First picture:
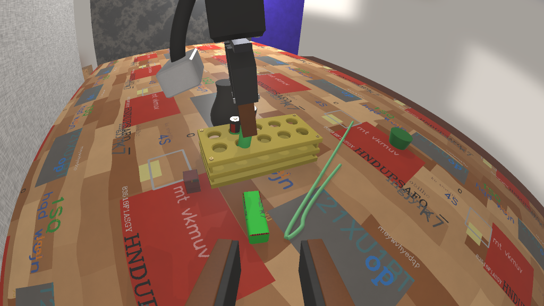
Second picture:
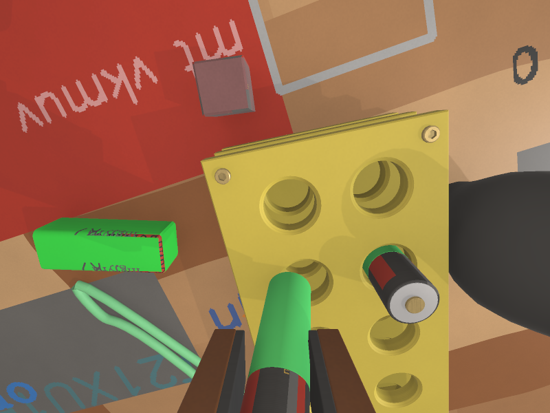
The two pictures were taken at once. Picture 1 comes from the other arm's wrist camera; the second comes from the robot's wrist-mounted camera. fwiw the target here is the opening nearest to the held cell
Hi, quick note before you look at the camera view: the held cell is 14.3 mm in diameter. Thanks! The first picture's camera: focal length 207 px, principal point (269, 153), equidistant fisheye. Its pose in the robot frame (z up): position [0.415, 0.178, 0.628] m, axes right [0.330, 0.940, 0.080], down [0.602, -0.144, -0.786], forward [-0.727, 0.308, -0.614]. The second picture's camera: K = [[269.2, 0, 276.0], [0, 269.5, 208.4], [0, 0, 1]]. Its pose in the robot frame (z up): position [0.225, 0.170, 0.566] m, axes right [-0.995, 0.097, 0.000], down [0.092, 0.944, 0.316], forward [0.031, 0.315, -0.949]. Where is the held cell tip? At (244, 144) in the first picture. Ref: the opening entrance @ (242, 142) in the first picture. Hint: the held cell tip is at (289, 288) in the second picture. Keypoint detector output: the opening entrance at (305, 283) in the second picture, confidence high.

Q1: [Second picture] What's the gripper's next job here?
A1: Tilt the held cell's tail end 7.7 deg to the right and 4.4 deg toward the viewer, pivoting on its tip. Shift the held cell 5.5 mm to the right. Then slide it straight in.
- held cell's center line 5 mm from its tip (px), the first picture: (244, 141)
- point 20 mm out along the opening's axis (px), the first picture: (242, 128)
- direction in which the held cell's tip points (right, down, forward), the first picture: [-0.20, 0.71, 0.68]
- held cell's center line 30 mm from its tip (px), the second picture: (279, 373)
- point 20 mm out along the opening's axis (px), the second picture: (312, 326)
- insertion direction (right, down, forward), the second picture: [0.00, -0.32, 0.95]
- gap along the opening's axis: 1.1 mm
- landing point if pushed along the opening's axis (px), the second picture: (289, 286)
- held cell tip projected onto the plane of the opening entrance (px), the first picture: (244, 145)
